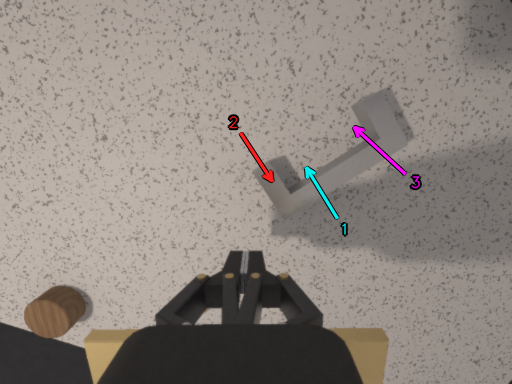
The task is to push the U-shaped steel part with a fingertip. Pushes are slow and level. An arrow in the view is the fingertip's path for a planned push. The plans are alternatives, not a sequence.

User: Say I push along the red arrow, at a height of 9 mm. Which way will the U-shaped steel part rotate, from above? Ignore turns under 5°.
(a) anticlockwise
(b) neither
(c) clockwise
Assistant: a

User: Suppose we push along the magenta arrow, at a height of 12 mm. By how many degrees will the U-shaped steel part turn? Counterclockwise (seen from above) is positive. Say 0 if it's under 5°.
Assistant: 34
